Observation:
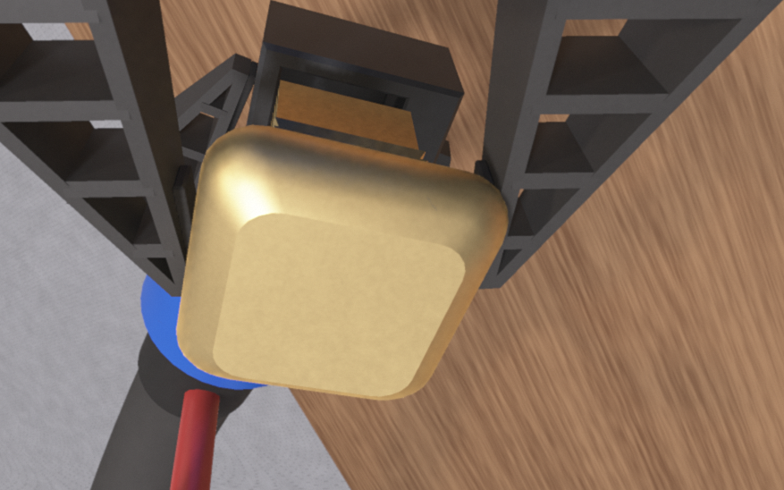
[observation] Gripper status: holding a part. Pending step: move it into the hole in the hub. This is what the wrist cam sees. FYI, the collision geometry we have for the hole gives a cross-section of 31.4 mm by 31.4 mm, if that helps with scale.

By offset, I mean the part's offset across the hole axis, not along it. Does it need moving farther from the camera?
Yes.
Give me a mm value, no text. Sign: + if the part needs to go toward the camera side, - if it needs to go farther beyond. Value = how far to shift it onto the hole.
-5.1
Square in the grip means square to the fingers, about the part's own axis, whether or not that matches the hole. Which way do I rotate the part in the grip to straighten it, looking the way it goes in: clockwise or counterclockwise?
counterclockwise
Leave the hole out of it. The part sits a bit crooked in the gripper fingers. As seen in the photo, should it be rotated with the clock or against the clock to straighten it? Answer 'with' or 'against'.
against
